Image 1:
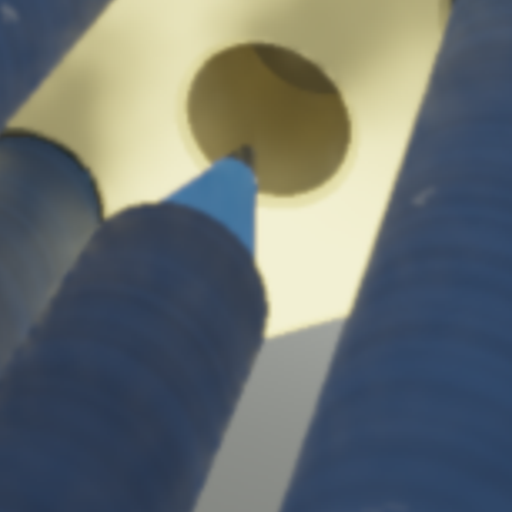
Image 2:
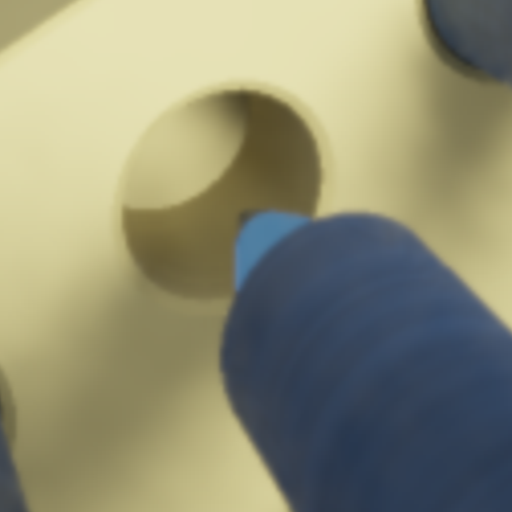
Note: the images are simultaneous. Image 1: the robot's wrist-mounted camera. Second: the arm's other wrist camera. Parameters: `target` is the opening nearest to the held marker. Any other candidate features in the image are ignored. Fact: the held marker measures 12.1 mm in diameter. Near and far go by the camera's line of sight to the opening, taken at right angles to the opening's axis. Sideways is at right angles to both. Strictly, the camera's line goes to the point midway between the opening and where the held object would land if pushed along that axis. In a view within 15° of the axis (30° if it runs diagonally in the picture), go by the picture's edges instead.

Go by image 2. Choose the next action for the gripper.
It's lined up and straight, so guide it straight in.
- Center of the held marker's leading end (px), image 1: [247, 152]
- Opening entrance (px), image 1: [265, 123]
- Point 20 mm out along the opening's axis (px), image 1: [204, 236]
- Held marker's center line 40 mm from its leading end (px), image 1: [95, 439]
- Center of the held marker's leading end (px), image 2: [247, 219]
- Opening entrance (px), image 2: [226, 196]
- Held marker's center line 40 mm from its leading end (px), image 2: [432, 457]
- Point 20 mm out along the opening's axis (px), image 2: [299, 288]
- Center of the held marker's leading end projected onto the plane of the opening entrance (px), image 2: [228, 195]
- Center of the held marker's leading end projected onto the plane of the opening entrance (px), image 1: [263, 123]
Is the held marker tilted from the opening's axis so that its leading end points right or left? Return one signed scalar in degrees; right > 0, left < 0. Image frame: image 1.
0
